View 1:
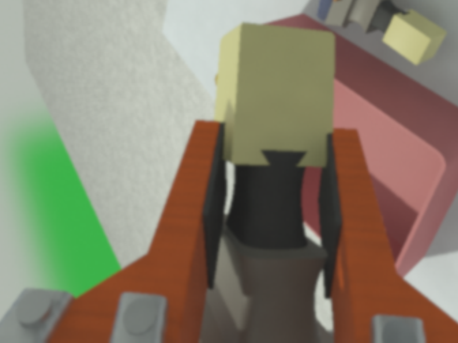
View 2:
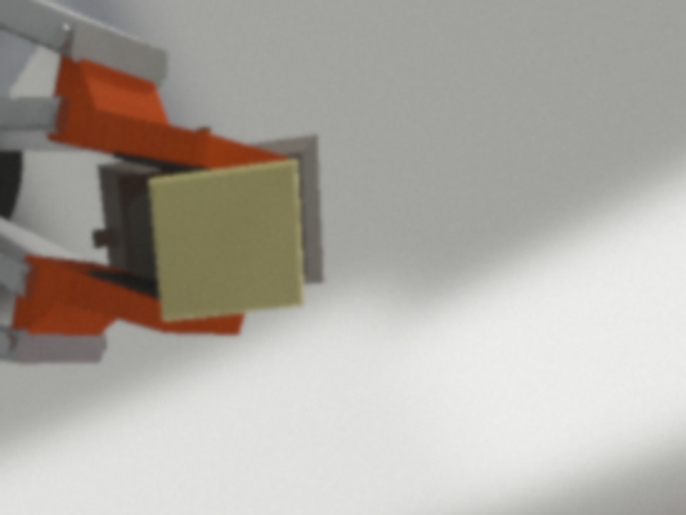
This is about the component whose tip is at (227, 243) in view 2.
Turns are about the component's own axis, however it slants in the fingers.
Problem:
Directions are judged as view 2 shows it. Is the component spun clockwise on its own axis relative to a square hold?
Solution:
No
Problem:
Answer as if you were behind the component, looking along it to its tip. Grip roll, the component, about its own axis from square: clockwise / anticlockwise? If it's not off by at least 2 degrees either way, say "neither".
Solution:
Clockwise
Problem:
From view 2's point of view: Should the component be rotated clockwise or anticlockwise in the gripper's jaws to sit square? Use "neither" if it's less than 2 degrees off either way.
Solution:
Clockwise
